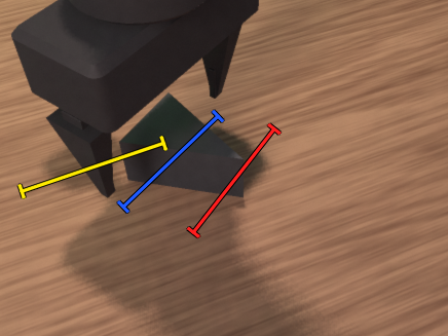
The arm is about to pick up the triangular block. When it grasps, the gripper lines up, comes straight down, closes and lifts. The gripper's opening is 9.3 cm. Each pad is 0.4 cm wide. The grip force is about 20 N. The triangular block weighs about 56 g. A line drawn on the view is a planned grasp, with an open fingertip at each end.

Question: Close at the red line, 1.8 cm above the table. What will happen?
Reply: It's held firmly, and lifts cleanly.
